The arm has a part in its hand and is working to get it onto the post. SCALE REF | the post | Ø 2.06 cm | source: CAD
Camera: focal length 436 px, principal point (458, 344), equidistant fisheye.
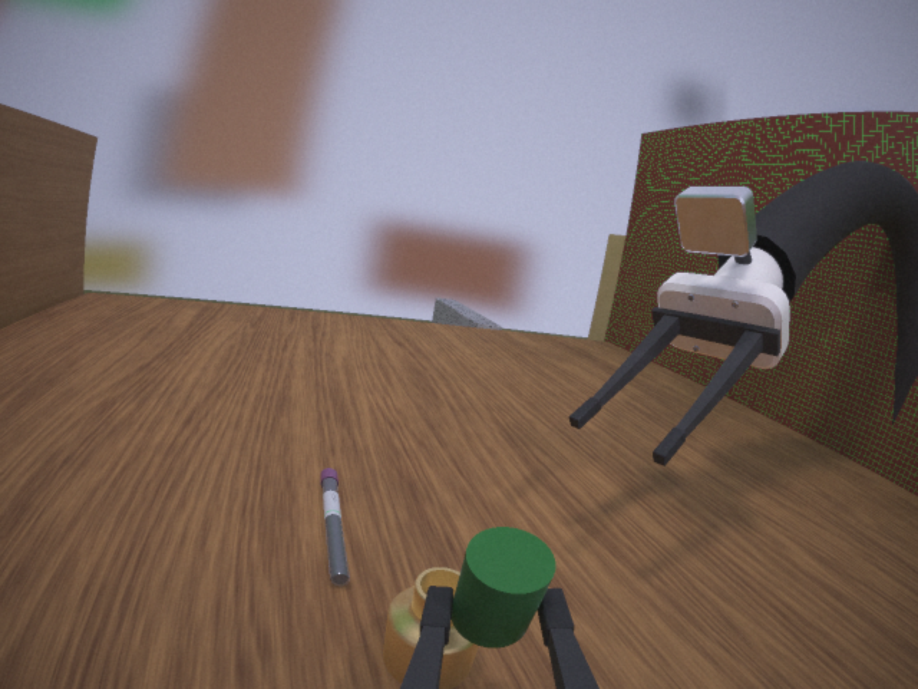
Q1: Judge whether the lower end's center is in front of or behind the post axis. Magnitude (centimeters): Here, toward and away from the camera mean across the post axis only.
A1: in front, 1.7 cm
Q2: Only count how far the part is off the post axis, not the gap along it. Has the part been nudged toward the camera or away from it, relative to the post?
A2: Toward it
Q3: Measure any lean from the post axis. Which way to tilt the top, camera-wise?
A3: Away from the camera.
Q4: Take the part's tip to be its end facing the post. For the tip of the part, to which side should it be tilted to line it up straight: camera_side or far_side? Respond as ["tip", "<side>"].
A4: ["tip", "camera_side"]
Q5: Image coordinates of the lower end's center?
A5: (490, 616)
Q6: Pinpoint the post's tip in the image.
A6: (444, 585)
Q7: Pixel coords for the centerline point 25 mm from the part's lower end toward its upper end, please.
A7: (508, 567)
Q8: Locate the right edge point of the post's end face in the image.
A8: (471, 592)
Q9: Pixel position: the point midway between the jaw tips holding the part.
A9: (495, 598)
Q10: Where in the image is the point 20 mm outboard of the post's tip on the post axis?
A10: (453, 544)
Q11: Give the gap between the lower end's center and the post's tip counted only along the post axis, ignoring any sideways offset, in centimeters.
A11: 0.8 cm
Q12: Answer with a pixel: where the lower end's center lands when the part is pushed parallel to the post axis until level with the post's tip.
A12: (484, 631)
